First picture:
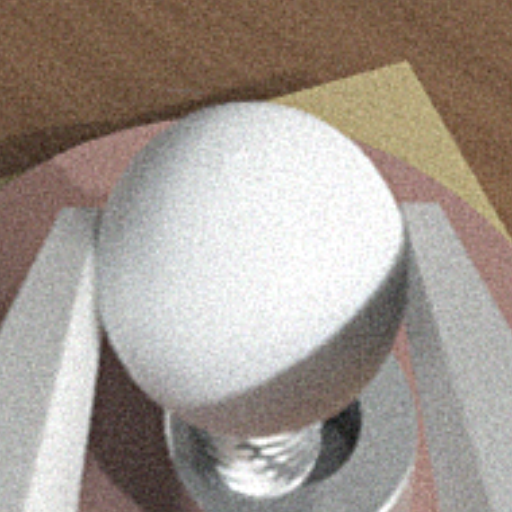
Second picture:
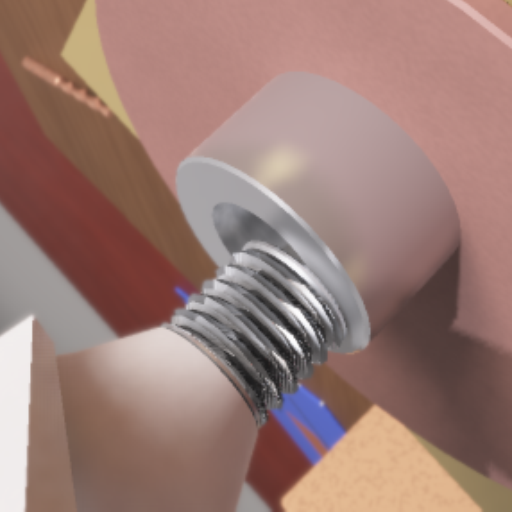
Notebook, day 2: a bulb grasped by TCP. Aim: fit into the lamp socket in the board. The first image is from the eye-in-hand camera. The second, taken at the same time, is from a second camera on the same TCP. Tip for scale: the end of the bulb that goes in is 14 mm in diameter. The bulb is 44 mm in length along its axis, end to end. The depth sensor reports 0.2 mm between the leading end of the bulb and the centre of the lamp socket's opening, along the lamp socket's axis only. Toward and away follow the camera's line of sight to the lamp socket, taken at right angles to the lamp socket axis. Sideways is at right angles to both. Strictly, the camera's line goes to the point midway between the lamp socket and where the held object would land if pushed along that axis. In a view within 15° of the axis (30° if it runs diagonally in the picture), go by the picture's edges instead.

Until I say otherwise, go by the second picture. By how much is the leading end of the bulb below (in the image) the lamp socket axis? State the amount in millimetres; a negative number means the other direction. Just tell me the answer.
4.4

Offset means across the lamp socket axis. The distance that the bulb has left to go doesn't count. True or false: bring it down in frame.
False

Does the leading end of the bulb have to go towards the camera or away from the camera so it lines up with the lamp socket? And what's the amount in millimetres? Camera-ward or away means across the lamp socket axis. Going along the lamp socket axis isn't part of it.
0.4 mm away

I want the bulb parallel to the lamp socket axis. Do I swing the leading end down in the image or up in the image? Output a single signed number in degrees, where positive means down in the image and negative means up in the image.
0
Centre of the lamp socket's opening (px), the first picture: (291, 412)
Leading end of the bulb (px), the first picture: (254, 432)
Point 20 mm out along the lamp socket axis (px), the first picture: (291, 306)
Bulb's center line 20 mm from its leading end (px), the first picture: (252, 327)
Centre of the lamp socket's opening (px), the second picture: (265, 257)
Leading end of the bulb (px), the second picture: (296, 289)
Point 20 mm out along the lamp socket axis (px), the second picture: (130, 390)
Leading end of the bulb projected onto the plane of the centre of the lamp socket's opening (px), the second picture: (297, 288)
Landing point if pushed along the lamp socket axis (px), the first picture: (254, 433)

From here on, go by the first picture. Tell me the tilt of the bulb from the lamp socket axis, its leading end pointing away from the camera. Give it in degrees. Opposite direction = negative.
0
